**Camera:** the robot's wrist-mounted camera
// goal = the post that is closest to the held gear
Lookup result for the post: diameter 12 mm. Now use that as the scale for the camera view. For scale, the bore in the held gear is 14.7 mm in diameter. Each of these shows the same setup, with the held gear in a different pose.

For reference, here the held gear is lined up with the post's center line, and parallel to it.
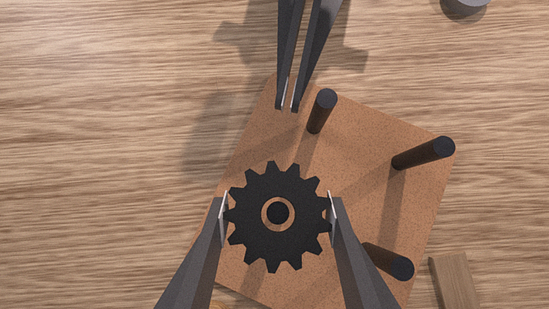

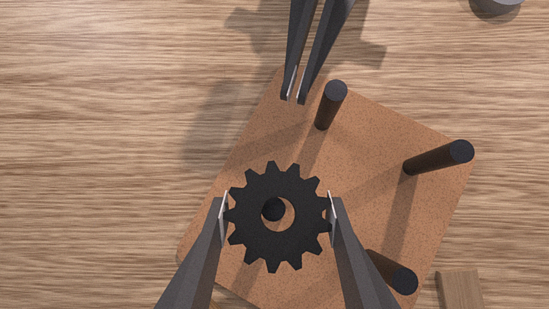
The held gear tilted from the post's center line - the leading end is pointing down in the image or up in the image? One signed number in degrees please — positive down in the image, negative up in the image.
-0.1
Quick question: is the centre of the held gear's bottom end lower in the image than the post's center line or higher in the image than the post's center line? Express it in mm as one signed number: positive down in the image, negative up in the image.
+2.1
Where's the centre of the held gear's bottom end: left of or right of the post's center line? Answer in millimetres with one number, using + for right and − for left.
+2.7
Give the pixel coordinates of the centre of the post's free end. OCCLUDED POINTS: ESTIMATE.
[273, 209]
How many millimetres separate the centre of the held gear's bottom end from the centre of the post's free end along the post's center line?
Unclear when looking along the axis: about 9 to 24 mm. A look from the side would settle it.

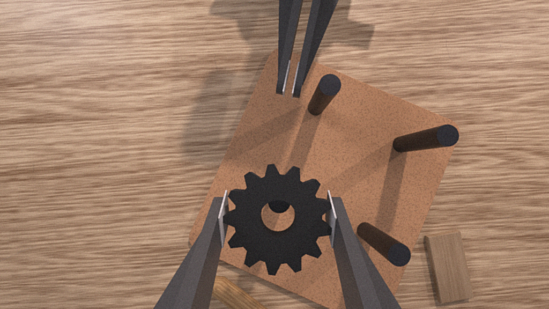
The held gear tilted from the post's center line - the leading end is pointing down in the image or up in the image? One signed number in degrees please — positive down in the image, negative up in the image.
+0.9
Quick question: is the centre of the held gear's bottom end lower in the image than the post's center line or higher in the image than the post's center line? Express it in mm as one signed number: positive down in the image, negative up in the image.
+2.5
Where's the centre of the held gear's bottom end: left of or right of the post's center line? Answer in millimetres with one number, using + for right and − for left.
-0.7
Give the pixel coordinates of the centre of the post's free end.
[279, 201]
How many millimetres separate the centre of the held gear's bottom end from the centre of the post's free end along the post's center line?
Unclear when looking along the axis: about 21 to 38 mm. A look from the side would settle it.

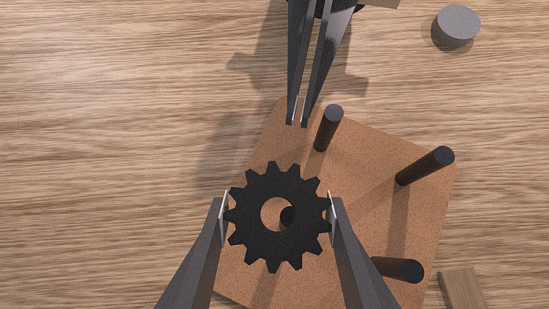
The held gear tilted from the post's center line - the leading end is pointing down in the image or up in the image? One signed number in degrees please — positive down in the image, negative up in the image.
-8.1
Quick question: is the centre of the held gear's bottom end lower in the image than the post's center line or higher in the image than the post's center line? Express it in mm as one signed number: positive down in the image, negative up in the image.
+2.0
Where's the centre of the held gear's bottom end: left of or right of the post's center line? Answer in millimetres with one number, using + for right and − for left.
-7.2
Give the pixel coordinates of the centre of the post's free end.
[290, 217]
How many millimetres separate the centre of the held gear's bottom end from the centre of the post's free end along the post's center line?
Unclear when looking along the axis: about 28 to 46 mm. A look from the side would settle it.

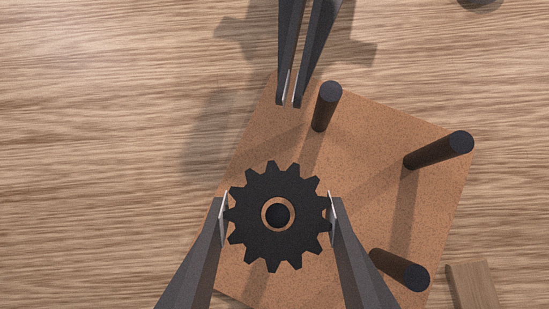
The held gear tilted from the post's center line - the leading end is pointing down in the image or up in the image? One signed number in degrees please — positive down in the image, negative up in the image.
+0.1
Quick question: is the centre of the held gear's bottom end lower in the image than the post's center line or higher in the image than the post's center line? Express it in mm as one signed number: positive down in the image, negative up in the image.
-0.8
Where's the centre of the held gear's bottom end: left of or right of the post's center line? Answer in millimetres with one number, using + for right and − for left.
+0.6
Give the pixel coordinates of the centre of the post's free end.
[277, 215]
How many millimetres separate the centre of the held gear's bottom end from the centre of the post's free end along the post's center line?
Unclear when looking along the axis: about 8 to 23 mm. A look from the side would settle it.

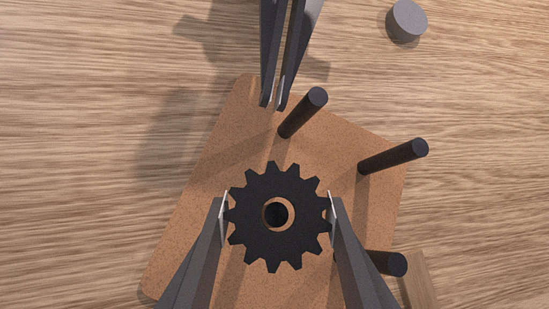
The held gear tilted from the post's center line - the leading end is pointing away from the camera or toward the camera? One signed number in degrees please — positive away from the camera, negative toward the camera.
+16.9
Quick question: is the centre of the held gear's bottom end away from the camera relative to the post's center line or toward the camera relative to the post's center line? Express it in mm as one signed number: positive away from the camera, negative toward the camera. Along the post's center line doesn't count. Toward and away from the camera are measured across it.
-2.2
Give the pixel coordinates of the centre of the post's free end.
[276, 214]
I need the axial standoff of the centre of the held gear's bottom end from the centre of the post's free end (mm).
9.5 mm

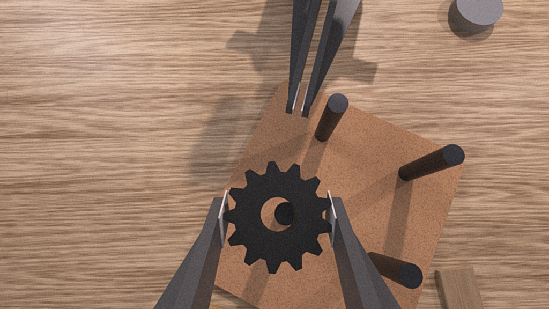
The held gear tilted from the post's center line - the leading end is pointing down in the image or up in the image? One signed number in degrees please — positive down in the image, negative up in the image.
-4.6
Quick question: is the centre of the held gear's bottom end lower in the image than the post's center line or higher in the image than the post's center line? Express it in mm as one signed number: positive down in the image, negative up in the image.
+1.0
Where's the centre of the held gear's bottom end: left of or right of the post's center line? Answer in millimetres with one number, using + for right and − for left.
-4.4
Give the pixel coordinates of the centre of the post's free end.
[285, 213]
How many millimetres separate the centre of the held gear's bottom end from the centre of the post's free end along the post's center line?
Unclear when looking along the axis: about 19 to 36 mm. A look from the side would settle it.

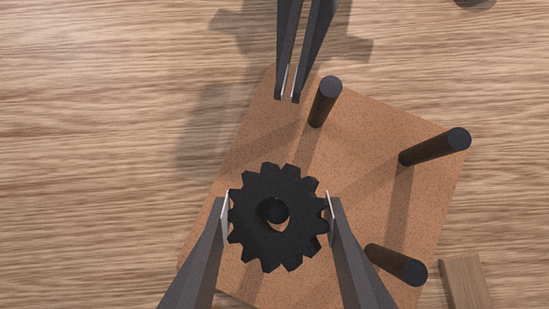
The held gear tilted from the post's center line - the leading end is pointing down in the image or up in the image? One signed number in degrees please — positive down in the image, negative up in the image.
-1.5
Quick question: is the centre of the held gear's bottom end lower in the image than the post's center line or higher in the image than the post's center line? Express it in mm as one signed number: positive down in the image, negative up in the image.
+1.0
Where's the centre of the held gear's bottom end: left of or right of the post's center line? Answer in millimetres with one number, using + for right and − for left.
+2.1
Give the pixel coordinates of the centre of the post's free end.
[277, 211]
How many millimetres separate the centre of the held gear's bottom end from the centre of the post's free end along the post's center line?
Unclear when looking along the axis: about 6 to 21 mm. A look from the side would settle it.
